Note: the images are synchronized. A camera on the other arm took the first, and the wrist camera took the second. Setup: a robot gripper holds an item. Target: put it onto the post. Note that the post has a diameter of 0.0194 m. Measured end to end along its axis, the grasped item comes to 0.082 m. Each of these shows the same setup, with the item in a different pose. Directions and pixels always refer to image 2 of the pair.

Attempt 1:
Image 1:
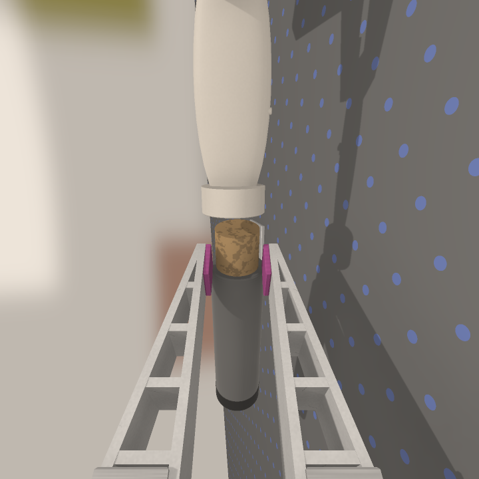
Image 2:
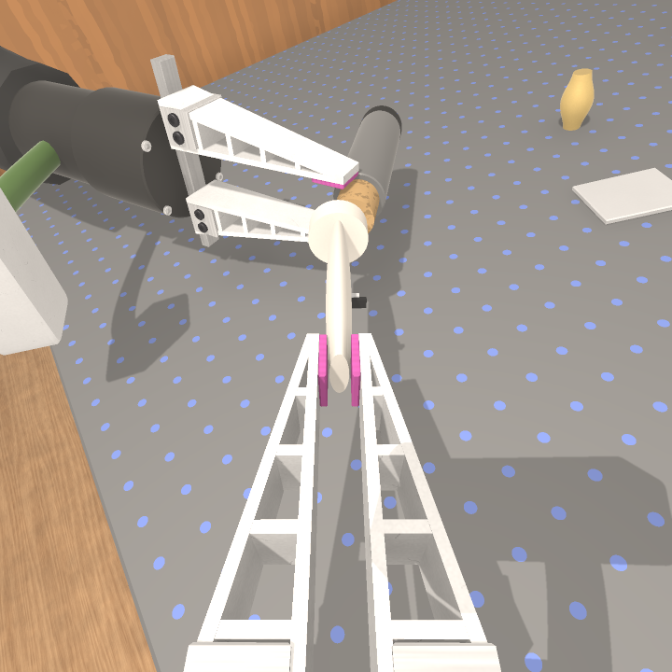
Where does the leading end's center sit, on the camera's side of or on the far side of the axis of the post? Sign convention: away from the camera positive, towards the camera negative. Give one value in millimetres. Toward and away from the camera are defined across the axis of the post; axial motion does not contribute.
0
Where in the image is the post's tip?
[352, 219]

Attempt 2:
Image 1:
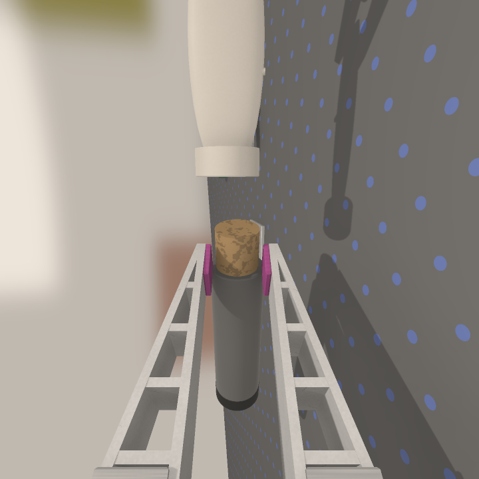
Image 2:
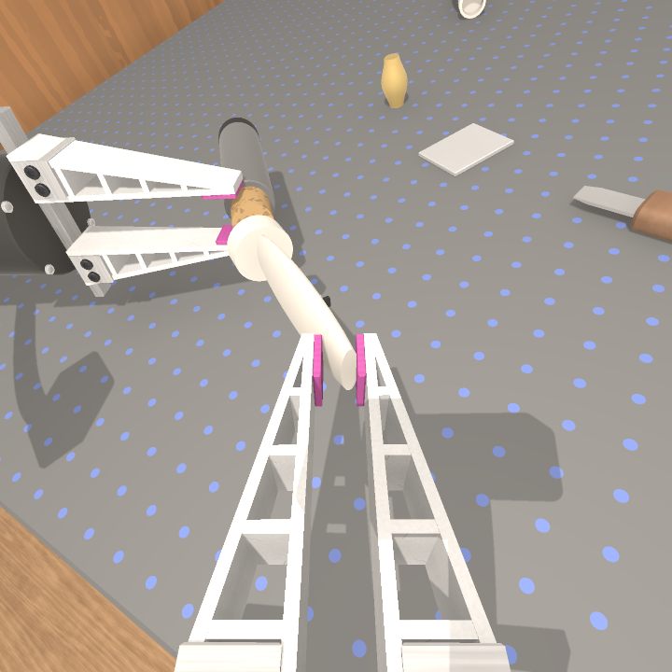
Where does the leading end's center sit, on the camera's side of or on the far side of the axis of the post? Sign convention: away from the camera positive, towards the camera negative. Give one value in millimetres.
-4
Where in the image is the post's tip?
[253, 223]

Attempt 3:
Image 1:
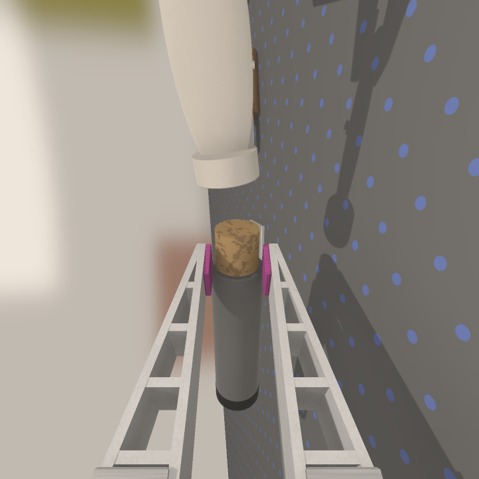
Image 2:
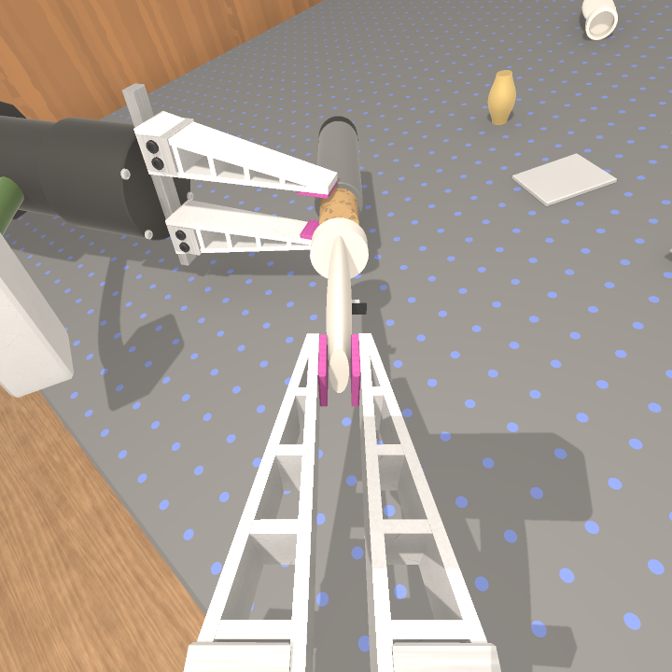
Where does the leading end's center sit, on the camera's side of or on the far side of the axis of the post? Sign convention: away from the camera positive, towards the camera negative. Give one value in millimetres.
-4
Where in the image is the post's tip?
[339, 225]

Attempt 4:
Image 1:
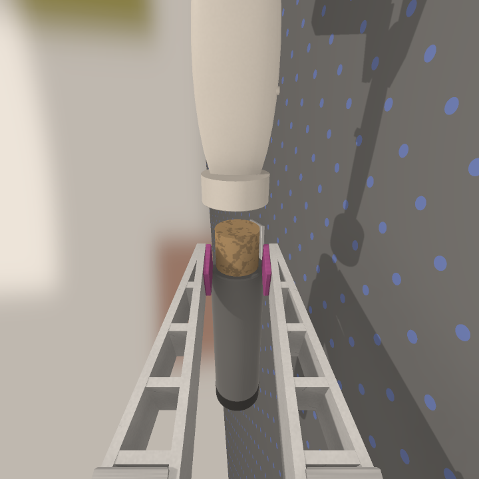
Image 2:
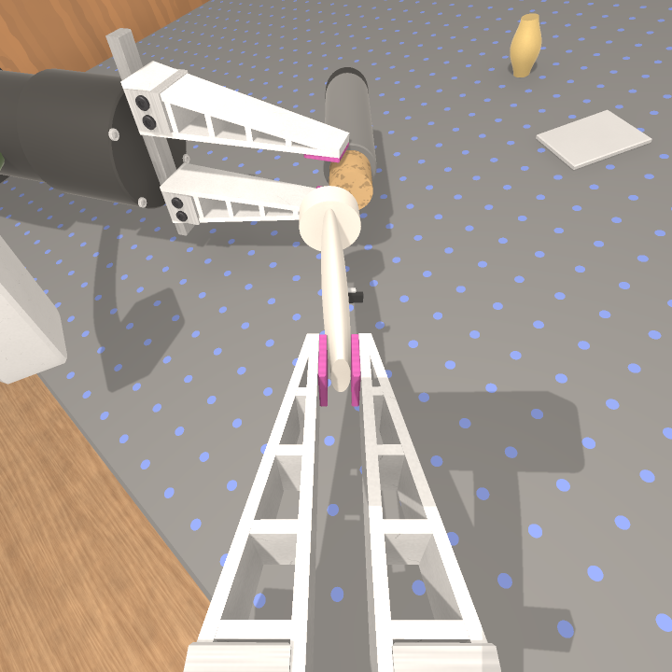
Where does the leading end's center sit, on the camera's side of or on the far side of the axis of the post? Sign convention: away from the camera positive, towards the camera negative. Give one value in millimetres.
-1
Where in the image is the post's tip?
[351, 192]

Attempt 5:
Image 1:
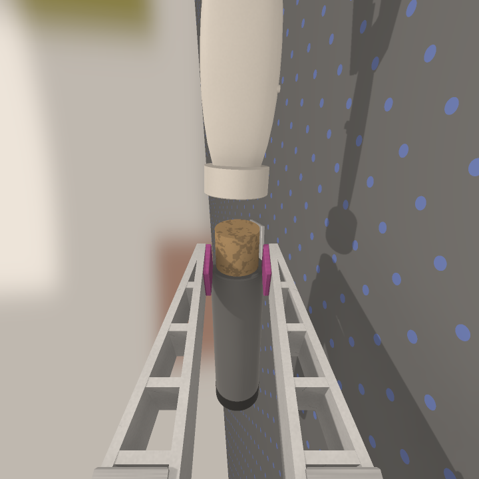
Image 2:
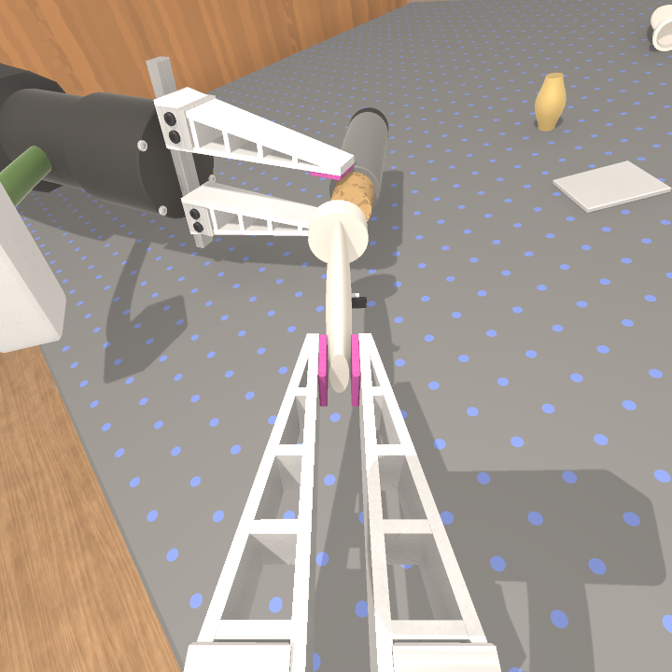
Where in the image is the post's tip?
[350, 209]
